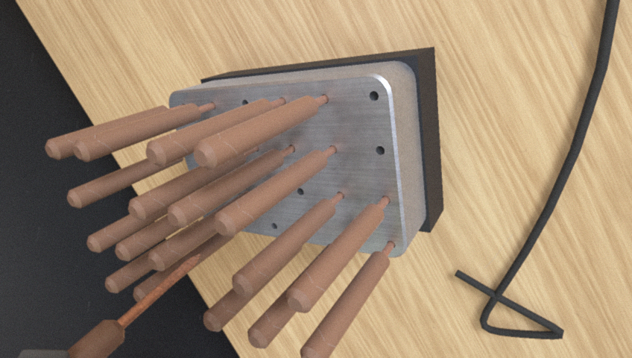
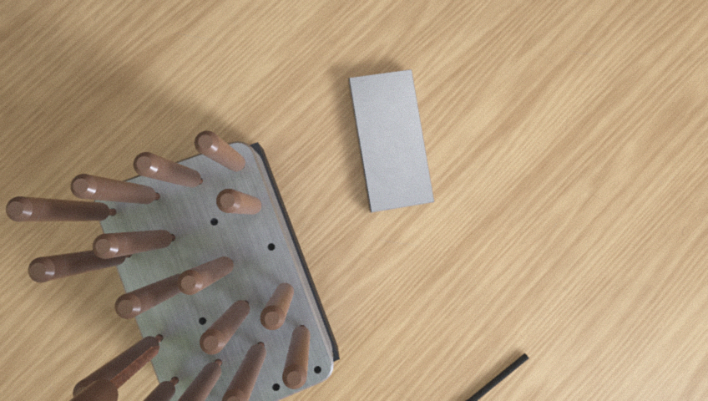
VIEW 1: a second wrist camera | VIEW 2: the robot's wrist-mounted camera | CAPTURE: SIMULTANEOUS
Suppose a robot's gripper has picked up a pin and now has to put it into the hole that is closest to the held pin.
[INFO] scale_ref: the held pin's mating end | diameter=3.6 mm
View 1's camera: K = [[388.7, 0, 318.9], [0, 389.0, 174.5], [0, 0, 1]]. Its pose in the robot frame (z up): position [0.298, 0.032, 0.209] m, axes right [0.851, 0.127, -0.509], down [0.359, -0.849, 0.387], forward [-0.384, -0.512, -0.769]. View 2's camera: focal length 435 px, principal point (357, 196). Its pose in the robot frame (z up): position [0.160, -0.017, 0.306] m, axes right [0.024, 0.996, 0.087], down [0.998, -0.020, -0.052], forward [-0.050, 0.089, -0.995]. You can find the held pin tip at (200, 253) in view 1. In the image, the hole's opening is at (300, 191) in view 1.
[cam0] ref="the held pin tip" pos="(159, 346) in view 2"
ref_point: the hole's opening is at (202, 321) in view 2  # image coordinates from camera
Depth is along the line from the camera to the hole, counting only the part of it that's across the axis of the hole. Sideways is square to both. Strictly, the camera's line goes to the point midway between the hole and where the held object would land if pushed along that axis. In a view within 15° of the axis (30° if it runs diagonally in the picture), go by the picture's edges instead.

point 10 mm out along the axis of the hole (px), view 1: (289, 199)
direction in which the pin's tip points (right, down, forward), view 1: [0.46, -0.46, 0.76]
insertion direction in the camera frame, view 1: [0.51, -0.39, 0.77]
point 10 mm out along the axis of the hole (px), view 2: (197, 325)
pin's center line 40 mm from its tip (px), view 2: (103, 393)
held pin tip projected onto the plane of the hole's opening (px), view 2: (203, 311)
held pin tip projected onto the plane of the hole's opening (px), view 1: (292, 187)
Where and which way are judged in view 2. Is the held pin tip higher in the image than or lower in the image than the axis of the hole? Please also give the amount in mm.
higher, 5.4 mm
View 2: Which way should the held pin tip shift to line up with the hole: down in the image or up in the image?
down
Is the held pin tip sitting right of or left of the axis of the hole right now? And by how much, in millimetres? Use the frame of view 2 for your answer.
right, 0.5 mm
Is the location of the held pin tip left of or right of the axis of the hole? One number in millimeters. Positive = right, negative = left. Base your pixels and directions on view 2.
0.5
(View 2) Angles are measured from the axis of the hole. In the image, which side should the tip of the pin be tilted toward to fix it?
Left
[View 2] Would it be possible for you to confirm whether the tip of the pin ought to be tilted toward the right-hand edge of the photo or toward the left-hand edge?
It ought to be tilted toward the left-hand edge.
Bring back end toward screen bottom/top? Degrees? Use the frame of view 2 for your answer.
Toward screen top, 4°
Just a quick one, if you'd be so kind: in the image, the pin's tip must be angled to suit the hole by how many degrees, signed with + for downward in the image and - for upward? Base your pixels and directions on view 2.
+4°
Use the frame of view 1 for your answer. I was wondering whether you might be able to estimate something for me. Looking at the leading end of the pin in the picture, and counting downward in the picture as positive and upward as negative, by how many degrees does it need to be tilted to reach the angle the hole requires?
+5°
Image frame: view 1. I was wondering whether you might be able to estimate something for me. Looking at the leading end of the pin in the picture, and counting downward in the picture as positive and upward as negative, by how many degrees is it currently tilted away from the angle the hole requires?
-5°
